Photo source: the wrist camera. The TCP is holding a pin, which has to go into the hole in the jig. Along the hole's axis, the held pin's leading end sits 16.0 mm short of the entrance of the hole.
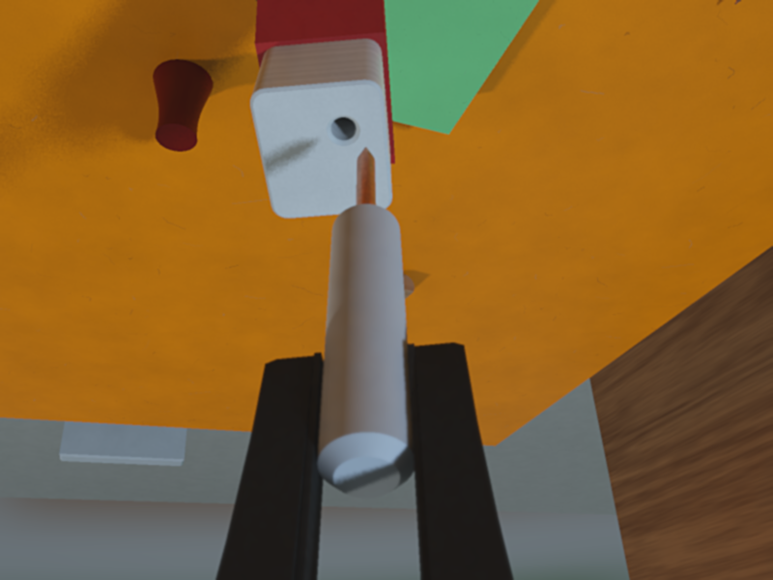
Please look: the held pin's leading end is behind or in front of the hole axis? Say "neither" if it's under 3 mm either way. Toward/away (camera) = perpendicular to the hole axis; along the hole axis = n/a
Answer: in front

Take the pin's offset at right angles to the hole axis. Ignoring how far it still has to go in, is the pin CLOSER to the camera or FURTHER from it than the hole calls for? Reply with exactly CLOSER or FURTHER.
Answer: CLOSER

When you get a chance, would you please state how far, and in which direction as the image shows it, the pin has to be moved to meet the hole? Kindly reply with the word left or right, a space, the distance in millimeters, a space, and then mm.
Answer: left 5.1 mm

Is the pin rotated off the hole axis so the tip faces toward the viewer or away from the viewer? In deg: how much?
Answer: 0 deg
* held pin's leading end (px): x=365, y=148
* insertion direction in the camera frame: [-0.02, -0.63, 0.78]
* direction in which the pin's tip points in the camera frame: [-0.03, -0.63, 0.78]
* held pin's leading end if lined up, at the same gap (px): x=341, y=164
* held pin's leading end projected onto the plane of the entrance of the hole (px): x=366, y=115
